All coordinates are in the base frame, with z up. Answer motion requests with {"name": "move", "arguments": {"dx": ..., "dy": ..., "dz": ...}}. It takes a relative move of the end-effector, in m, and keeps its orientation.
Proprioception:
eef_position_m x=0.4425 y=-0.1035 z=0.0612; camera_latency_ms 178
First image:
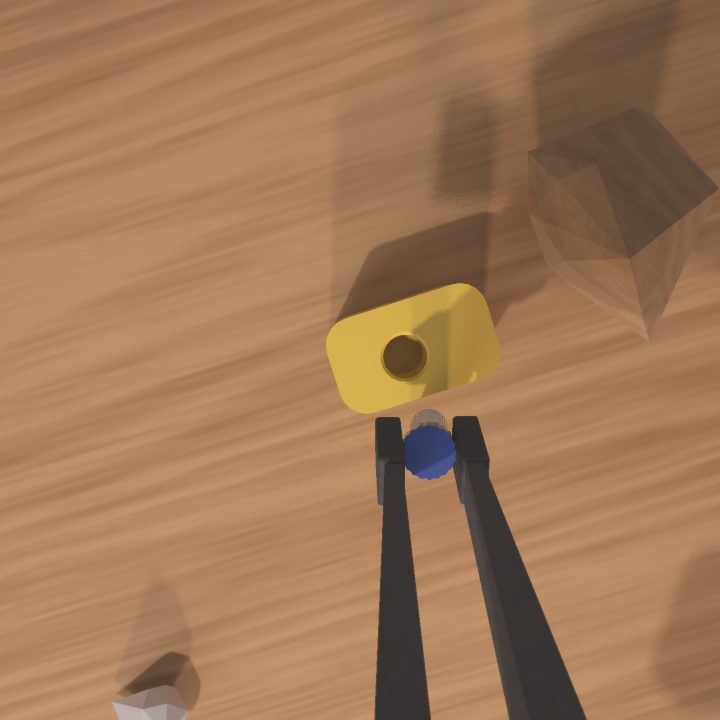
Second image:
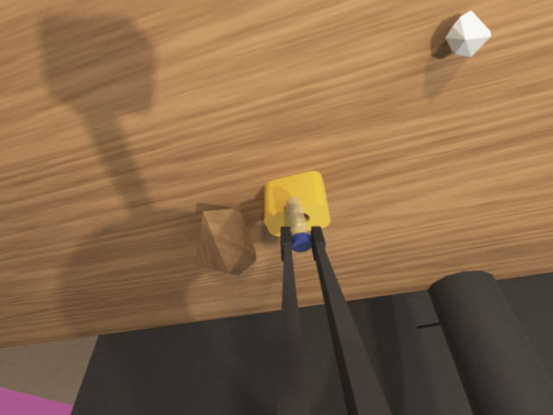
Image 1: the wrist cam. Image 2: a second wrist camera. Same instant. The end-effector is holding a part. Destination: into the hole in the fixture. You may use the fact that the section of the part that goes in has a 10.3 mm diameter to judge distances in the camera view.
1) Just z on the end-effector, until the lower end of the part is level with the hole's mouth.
{"name": "move", "arguments": {"dx": 0.0000, "dy": 0.0000, "dz": -0.0006}}
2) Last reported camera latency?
178 ms
